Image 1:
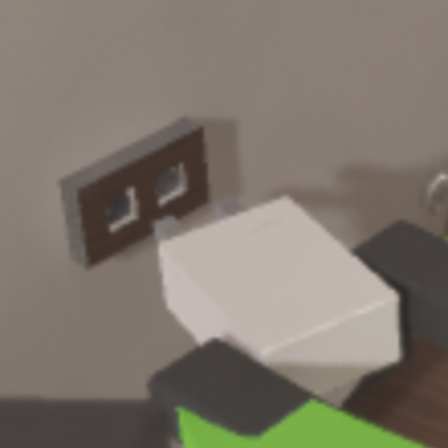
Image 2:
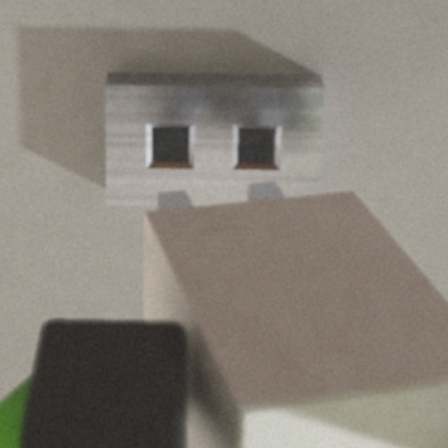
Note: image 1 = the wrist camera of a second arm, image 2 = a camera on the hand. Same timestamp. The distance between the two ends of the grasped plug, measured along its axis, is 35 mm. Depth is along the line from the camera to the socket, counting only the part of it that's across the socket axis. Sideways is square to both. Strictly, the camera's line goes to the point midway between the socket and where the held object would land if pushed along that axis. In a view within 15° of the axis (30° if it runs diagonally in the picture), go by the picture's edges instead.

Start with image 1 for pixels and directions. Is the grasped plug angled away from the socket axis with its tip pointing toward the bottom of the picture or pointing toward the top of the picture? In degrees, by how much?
up, 9°

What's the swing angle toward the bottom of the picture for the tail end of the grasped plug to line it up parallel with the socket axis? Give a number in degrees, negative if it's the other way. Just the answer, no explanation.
-9

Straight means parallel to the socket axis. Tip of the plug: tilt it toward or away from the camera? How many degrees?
Toward, 11°

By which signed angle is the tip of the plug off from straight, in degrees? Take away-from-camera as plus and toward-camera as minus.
+11°

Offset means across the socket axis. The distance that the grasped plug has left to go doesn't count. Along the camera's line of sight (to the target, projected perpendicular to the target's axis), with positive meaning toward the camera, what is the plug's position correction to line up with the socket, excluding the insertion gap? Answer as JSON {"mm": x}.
{"mm": -0.9}

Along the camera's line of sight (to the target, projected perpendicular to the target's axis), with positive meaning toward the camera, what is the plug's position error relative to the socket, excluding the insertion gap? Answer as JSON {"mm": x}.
{"mm": 0.9}

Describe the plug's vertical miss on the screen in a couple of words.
Too far up
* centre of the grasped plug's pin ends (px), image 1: (192,216)
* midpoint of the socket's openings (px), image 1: (146,196)
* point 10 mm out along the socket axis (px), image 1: (198,225)
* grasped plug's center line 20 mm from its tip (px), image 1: (268,291)
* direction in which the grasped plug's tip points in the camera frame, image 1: [-0.59, -0.38, 0.71]
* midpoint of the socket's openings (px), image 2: (213,147)
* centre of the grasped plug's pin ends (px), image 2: (216,199)
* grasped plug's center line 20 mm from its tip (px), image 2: (291,322)
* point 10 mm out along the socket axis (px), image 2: (215,191)
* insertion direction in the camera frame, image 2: [0.02, -0.32, 0.95]
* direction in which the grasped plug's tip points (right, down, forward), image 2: [-0.23, -0.35, 0.91]
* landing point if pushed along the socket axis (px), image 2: (214,158)
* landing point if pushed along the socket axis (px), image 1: (145,189)
